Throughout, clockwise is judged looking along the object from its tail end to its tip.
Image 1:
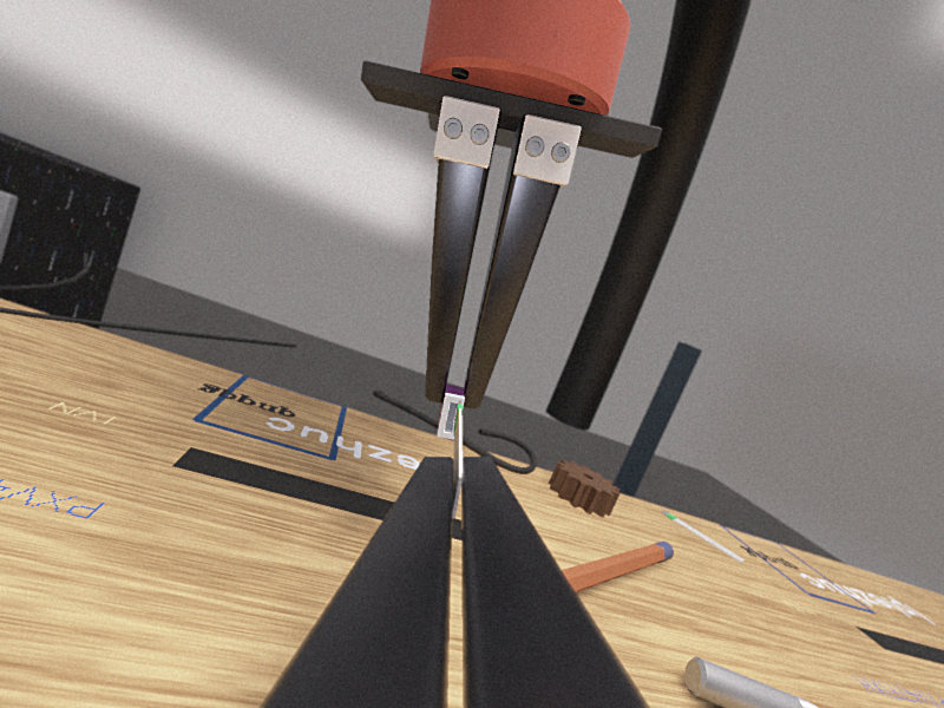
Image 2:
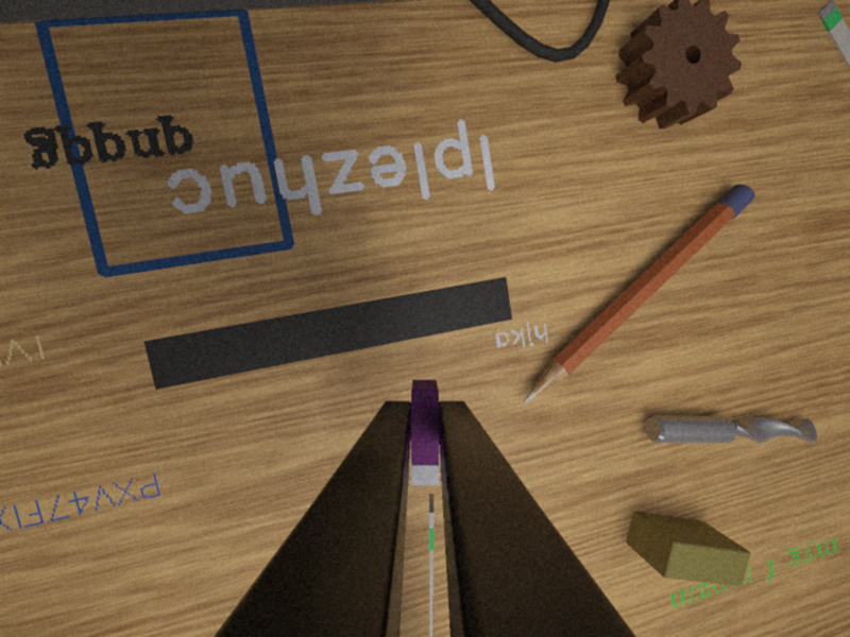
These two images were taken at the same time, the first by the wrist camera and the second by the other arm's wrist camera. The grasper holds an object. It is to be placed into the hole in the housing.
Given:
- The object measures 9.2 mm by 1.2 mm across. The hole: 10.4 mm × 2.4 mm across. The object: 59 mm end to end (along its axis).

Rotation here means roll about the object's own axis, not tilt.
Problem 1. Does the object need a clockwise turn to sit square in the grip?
No
